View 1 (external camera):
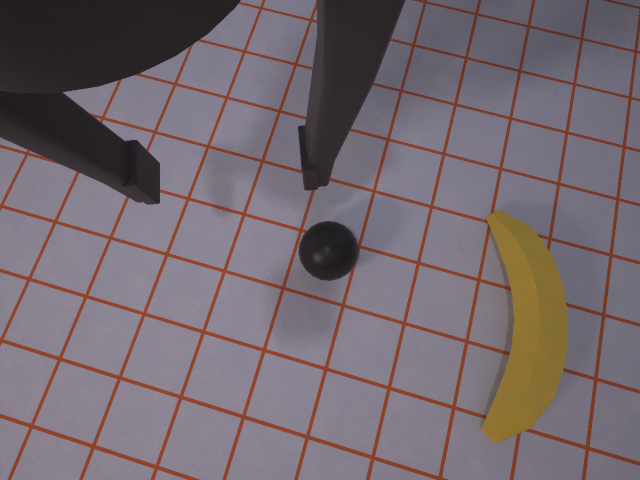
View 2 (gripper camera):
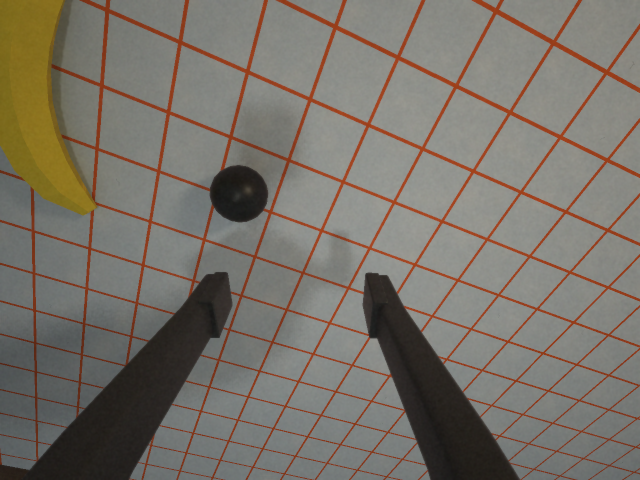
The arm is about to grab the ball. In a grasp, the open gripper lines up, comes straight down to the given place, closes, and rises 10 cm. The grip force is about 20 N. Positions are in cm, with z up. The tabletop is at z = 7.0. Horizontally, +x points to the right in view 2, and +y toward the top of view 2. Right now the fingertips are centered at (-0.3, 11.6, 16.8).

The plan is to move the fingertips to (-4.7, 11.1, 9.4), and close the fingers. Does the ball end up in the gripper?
No

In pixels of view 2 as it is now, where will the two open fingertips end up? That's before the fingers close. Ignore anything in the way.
(198, 234) and (290, 234)

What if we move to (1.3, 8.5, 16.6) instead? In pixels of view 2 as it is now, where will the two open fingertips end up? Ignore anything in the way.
(269, 333) and (389, 334)

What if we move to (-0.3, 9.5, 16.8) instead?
(235, 321) and (361, 321)
